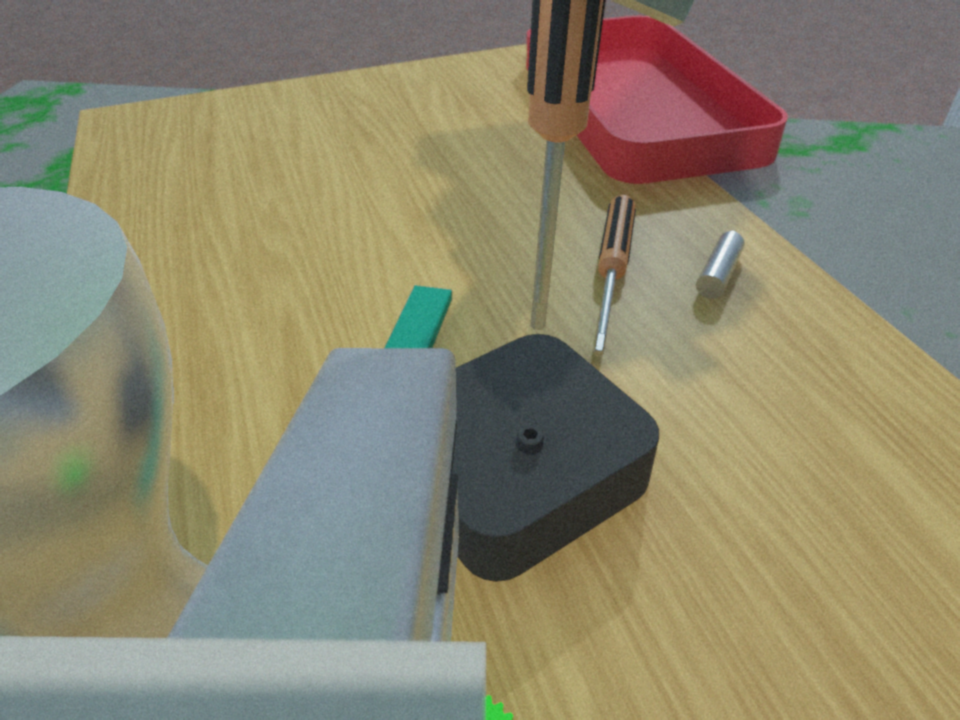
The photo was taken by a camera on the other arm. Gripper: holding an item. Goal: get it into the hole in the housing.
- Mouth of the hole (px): [530, 433]
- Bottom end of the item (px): [537, 326]
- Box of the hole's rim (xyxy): [523, 428, 538, 439]
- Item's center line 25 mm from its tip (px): [545, 251]
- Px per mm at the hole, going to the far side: 2.4
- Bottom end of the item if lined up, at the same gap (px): [534, 331]
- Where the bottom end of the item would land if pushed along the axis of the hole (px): [533, 428]
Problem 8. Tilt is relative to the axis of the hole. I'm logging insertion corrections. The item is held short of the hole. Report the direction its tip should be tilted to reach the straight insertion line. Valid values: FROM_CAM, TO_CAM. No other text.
TO_CAM
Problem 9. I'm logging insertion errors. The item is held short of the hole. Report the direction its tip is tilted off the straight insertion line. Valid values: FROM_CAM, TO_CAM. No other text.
FROM_CAM
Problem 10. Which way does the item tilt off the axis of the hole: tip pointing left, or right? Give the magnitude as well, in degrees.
2° left
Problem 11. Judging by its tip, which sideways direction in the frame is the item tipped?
Left
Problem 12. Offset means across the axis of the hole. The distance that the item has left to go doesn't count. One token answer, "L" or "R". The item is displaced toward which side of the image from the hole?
R
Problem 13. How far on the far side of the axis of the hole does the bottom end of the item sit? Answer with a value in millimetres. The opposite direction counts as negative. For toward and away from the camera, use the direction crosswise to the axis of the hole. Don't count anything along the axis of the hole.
+2.3
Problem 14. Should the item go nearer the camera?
Yes
